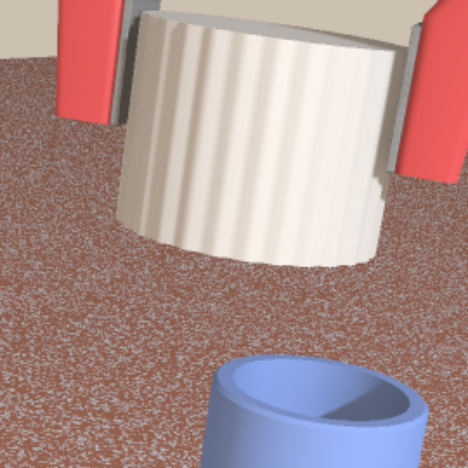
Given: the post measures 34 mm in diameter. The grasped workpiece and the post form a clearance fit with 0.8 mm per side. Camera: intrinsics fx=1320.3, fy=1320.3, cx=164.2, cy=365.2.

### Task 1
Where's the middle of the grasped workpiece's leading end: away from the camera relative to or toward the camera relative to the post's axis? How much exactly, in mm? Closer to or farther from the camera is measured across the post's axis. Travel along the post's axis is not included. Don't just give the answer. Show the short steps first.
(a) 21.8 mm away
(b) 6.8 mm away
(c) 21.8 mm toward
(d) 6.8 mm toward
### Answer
Bottom at (245, 232), post at (320, 388)
Gap along the axis ≈ 21.3 mm
Pushed straight on, it lands at (226, 360)
Its miss has a component of 12.9 px away from the camera
Scale that way ≈ 1.9 px/mm
Offset = 12.9 / 1.9 = 6.8 mm
Final answer: b

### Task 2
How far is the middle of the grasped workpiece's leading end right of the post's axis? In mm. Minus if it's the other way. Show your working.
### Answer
Bottom at (245, 232), post at (320, 388)
Gap along the axis ≈ 21.3 mm
Pushed straight on, it lands at (226, 360)
Its miss has a component of 97.1 px left
Scale that way ≈ 6.31 px/mm
Offset = 97.1 / 6.31 = 15.4 mm
Final answer: -15.4
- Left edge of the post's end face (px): (217, 371)
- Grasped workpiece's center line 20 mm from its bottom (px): (265, 104)
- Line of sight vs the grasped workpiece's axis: 78°
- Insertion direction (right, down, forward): [-0.12, 0.94, 0.31]
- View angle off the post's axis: 72°
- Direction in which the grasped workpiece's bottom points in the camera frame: [-0.13, 0.94, 0.30]
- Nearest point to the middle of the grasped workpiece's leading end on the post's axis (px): (343, 256)
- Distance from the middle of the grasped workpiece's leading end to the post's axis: 16.8 mm
